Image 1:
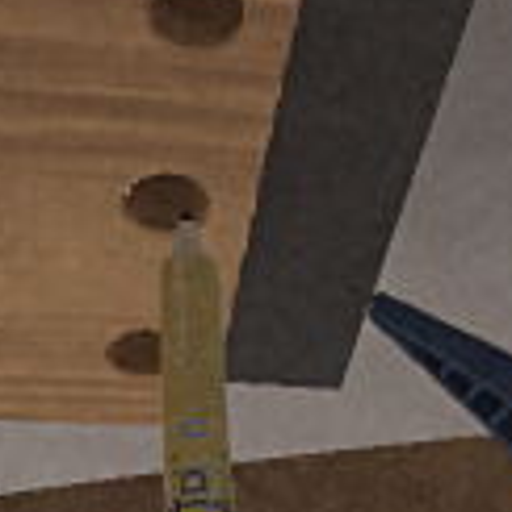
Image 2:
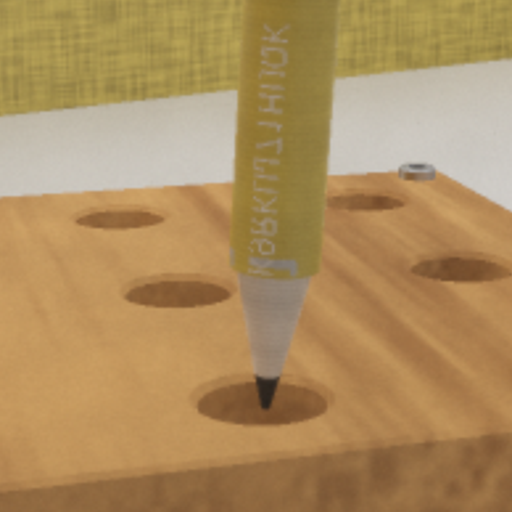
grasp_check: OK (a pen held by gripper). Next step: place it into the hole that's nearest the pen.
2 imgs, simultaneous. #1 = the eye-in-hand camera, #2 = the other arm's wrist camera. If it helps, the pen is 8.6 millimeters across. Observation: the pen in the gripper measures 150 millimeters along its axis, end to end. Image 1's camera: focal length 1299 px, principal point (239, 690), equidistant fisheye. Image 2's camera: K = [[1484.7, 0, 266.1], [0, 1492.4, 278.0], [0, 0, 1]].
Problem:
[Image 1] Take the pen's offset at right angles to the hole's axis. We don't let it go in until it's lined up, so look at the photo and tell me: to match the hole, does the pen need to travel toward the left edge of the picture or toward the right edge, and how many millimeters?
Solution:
Toward the left edge, 3 mm
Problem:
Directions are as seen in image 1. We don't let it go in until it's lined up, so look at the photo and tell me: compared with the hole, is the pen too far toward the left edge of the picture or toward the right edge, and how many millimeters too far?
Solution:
Toward the right edge, 3 mm
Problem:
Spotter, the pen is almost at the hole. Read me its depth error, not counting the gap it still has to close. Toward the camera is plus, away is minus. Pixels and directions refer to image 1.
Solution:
-1 mm
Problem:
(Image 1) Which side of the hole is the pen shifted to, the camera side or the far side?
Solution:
The far side, 1 mm.
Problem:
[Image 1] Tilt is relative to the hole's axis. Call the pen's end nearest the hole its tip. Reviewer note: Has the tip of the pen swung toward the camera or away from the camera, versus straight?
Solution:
The tip has swung 3.3° away from the camera.
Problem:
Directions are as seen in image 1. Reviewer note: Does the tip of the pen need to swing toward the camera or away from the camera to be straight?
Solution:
The tip needs to swing 3.3° toward the camera.
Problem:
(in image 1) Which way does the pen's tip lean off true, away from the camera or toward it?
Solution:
Away
